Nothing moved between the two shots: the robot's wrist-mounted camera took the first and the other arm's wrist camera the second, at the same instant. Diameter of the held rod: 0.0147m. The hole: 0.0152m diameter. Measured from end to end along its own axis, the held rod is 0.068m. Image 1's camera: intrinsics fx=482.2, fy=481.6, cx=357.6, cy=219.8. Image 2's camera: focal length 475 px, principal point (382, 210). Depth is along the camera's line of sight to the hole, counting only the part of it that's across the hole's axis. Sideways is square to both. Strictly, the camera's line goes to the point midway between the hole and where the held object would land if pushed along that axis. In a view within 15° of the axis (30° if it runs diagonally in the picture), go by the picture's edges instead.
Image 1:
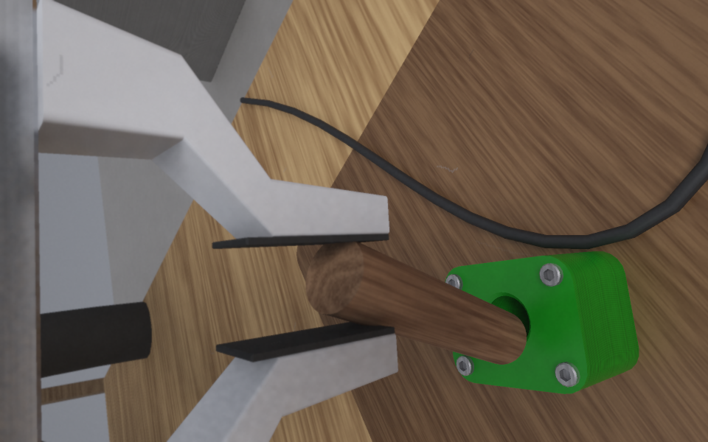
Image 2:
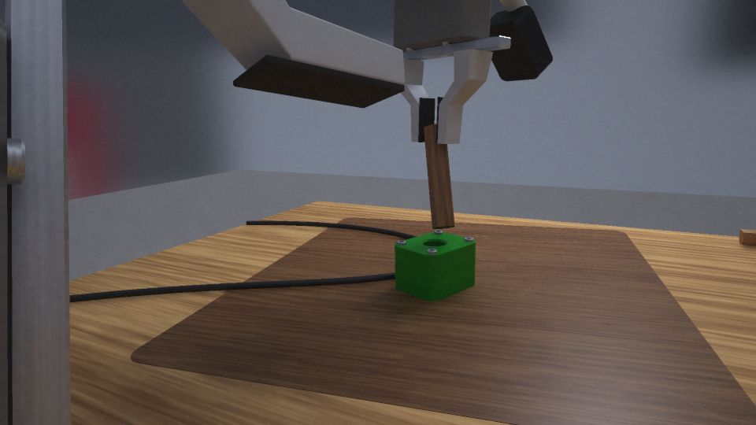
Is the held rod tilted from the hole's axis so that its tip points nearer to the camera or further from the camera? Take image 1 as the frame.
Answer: Further
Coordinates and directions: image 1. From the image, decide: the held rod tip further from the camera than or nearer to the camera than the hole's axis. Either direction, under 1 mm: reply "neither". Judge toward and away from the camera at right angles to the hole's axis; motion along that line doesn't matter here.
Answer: Nearer
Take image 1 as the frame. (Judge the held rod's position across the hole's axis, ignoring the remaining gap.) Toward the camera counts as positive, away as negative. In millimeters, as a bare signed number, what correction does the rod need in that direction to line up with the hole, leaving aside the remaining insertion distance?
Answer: -5
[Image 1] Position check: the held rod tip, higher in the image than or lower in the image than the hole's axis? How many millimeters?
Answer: Lower, 4 mm
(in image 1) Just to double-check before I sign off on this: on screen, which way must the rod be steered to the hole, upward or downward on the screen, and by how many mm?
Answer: Upward, 4 mm
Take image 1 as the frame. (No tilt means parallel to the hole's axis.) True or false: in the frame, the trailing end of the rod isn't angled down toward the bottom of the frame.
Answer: True
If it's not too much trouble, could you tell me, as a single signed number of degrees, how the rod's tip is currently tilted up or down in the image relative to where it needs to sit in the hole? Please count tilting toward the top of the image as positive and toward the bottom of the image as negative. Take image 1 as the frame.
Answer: -15°
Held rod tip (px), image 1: (501, 337)
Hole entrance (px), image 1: (505, 321)
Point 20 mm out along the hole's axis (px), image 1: (460, 330)
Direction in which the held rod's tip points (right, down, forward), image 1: [0.65, 0.33, 0.68]
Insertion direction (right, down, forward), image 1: [0.80, -0.01, 0.60]
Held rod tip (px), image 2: (443, 227)
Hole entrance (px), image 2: (434, 242)
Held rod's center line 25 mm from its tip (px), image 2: (440, 189)
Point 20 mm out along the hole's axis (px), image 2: (434, 212)
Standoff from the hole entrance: 10 mm
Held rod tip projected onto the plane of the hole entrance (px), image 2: (443, 241)
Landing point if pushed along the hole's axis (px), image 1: (521, 332)
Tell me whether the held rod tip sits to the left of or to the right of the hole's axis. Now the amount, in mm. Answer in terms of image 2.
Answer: Right, 6 mm
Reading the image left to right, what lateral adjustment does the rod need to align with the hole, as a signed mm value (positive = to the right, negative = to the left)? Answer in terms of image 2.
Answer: -6 mm
